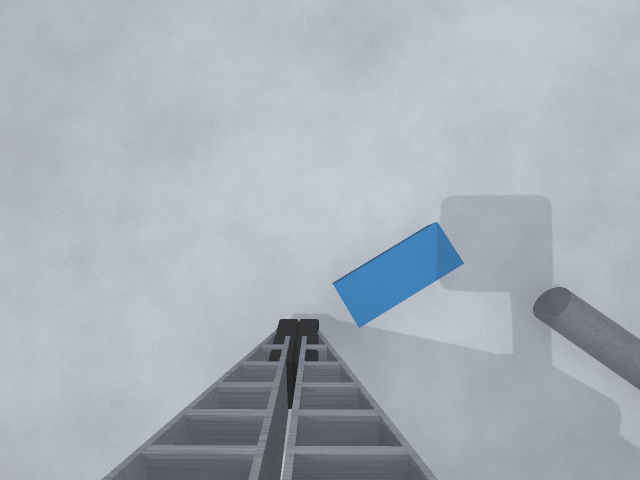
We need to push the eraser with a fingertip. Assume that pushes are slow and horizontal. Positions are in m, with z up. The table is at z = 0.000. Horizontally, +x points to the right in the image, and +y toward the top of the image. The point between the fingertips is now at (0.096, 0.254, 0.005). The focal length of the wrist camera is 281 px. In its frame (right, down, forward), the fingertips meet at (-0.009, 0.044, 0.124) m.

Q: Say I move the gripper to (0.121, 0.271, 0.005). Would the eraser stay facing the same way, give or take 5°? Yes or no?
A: Yes

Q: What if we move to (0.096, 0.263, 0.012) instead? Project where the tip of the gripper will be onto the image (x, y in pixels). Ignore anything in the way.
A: (298, 320)
